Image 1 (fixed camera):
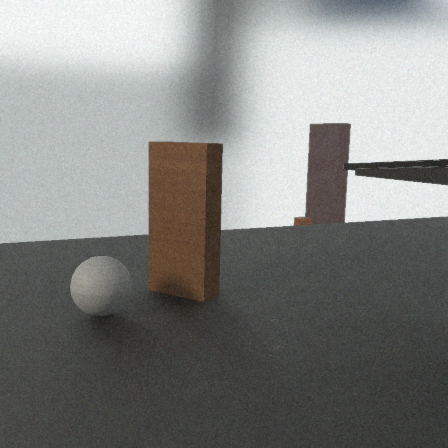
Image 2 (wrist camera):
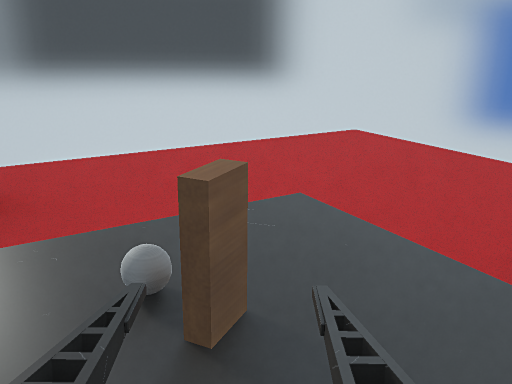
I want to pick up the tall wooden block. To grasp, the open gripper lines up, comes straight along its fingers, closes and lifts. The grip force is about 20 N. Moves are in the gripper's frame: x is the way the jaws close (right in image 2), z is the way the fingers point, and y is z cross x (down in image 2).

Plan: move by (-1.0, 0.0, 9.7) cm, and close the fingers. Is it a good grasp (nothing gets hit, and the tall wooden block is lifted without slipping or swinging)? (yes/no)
no

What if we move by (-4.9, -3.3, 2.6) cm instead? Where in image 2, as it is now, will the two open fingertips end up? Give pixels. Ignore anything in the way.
(38, 184) and (190, 186)

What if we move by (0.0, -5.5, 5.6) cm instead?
(168, 121) and (304, 122)
